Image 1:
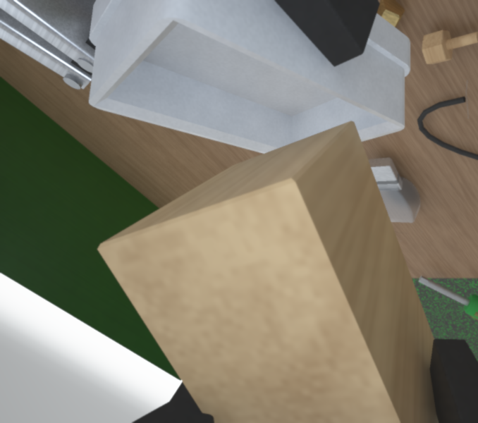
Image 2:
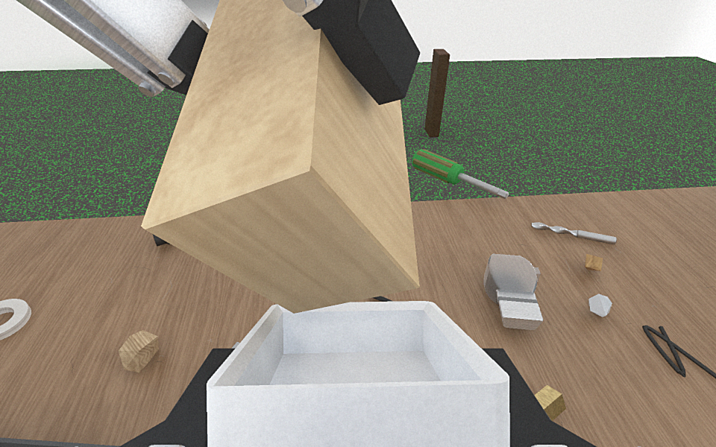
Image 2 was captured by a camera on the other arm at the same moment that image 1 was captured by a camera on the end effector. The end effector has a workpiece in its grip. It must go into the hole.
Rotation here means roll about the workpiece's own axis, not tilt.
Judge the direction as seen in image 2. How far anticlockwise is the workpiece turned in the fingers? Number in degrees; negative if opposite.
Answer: -11
